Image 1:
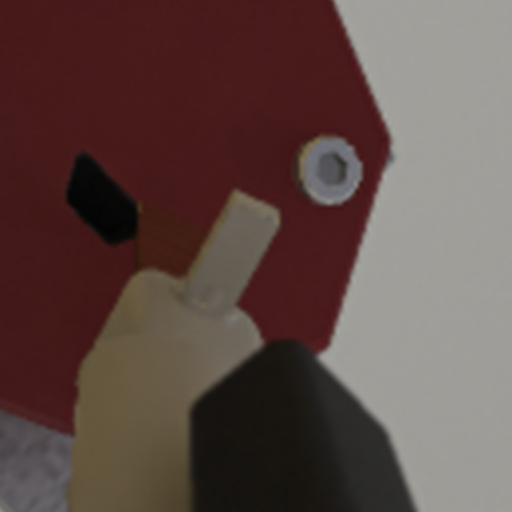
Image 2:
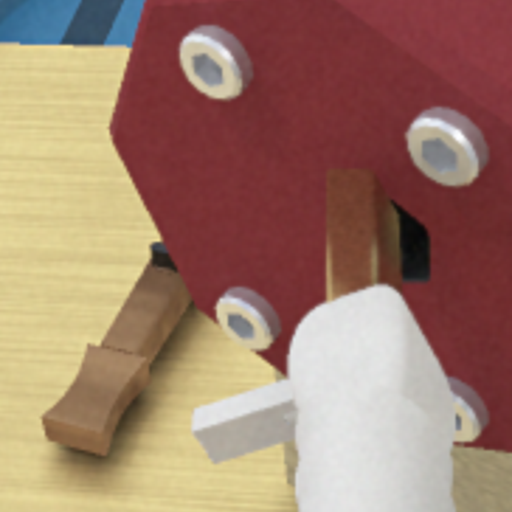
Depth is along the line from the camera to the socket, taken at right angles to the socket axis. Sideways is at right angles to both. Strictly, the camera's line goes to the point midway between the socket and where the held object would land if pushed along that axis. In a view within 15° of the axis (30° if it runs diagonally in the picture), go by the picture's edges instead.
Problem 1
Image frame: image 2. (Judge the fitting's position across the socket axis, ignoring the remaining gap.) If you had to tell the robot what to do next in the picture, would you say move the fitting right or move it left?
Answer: I'd say move it right.
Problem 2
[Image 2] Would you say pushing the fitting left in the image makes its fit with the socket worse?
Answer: Yes
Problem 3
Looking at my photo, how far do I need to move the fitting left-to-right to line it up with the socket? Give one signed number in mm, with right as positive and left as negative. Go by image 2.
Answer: +5 mm
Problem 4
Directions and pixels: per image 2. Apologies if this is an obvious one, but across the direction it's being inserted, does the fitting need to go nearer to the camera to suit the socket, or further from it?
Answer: further
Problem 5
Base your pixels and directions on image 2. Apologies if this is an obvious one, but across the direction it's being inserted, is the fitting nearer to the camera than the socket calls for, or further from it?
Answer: nearer
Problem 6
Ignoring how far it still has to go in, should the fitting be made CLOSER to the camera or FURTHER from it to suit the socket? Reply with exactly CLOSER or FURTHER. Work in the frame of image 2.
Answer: FURTHER
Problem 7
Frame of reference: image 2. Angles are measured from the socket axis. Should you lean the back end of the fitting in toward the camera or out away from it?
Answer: away
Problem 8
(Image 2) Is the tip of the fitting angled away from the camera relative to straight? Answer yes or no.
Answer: yes
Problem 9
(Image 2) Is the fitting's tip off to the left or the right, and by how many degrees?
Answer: The left, 26°
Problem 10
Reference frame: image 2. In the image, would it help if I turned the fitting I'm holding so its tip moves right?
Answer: Yes
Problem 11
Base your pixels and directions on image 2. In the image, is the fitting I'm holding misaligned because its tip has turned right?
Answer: No
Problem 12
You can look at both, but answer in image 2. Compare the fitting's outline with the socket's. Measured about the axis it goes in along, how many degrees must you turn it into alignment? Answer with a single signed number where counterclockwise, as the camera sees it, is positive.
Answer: -22 degrees
